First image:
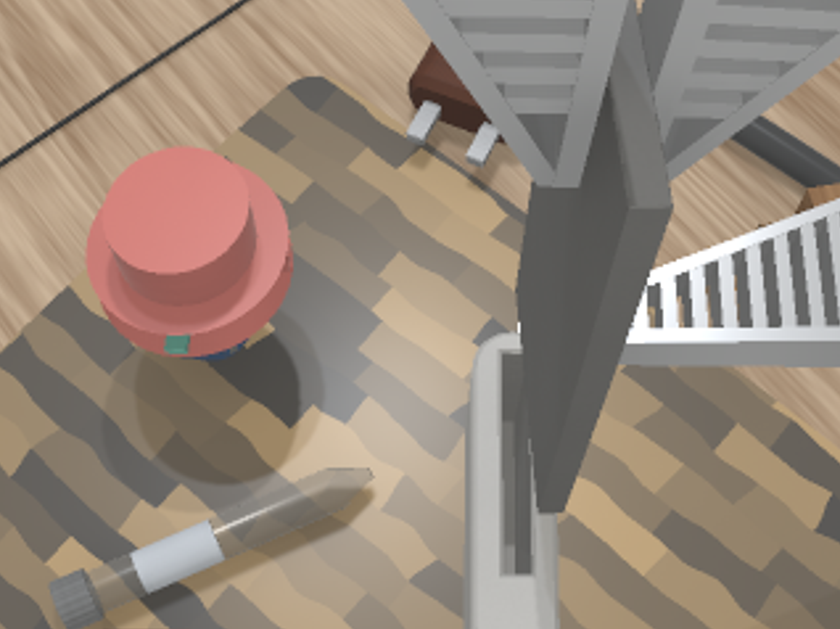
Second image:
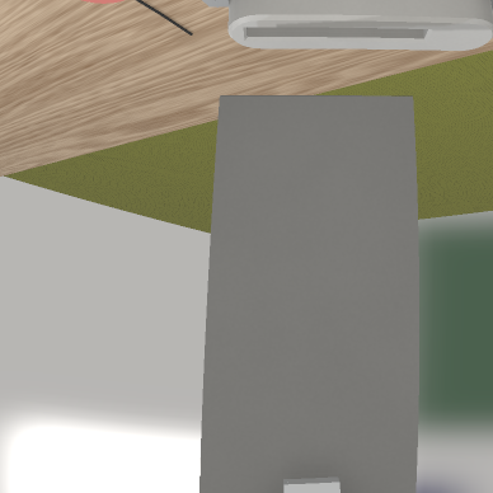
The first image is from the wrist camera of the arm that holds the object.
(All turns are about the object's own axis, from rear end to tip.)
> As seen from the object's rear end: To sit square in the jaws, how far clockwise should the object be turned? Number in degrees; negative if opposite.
3
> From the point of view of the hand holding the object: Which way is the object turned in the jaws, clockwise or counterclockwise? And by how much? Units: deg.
3 deg counterclockwise
